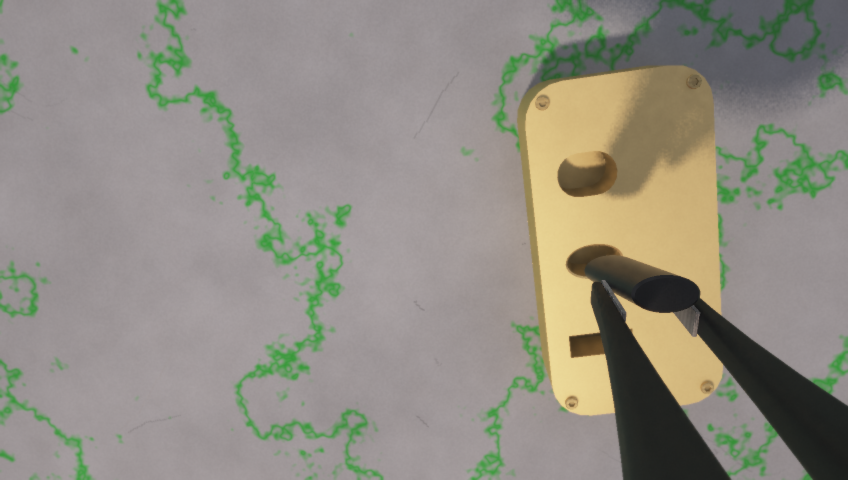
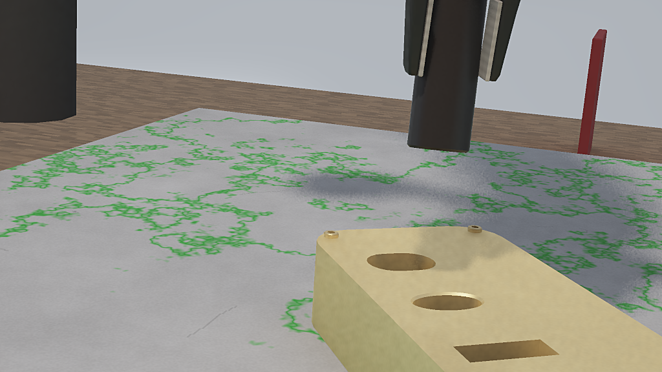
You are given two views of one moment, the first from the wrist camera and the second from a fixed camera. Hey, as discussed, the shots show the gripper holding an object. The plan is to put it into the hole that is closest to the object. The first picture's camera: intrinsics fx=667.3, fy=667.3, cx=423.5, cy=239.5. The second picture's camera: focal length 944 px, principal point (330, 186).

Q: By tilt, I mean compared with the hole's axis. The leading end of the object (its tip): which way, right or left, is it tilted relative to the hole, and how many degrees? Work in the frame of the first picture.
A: Left, 4°
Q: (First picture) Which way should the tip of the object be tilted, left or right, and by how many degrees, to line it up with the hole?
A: Right, 4 degrees
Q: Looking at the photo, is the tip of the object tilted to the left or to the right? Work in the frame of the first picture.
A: To the left.
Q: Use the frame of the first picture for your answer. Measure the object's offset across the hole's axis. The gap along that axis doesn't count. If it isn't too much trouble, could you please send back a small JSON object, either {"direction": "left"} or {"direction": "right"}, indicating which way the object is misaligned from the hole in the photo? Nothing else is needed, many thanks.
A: {"direction": "left"}
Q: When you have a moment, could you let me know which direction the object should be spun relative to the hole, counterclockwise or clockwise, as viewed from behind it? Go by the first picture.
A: Counterclockwise
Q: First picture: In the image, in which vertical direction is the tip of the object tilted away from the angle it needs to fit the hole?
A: Down
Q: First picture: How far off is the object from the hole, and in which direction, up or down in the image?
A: 7.3 mm up
